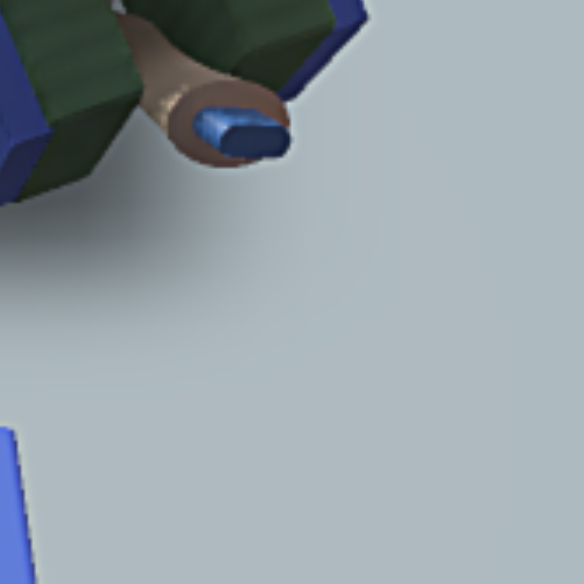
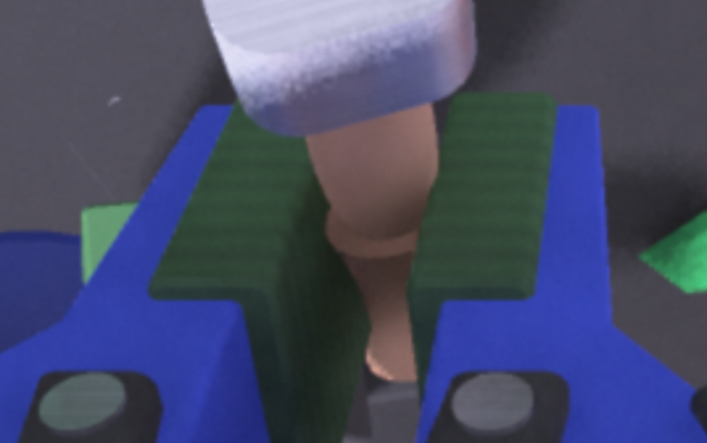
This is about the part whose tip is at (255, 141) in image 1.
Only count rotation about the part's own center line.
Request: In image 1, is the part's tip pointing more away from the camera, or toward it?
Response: Toward
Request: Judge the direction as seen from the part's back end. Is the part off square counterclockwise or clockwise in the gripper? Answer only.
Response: Counterclockwise
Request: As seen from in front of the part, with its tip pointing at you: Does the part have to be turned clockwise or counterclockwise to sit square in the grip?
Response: Counterclockwise
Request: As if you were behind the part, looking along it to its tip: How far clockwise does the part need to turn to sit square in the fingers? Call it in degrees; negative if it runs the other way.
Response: 20
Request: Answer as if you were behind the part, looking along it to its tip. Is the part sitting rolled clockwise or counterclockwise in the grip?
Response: Counterclockwise
